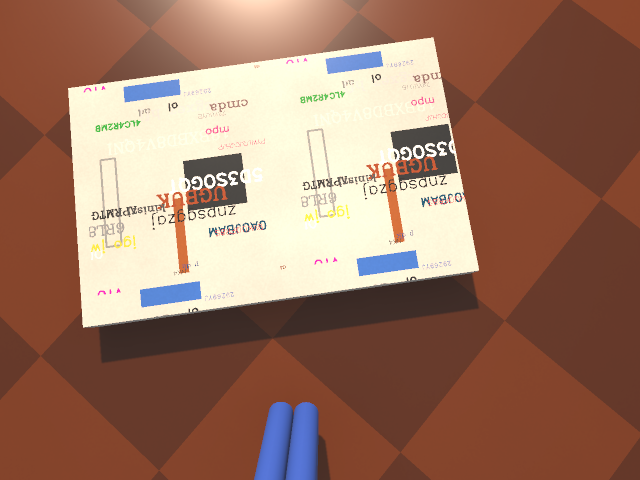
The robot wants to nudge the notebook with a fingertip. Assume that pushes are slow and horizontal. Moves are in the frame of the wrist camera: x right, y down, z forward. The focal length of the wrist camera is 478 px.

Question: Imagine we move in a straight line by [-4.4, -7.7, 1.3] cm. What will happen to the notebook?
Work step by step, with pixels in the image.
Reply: The push goes from [293, 431] to [169, 196].
In the image, it goes mostly up.
The center of mass is at [267, 180].
The push's line passes left of the center of mass.
Pushing up, left of the center of mass, turns it clockwise.
Answer: It slides, and turns clockwise by about 35° (seen from above).
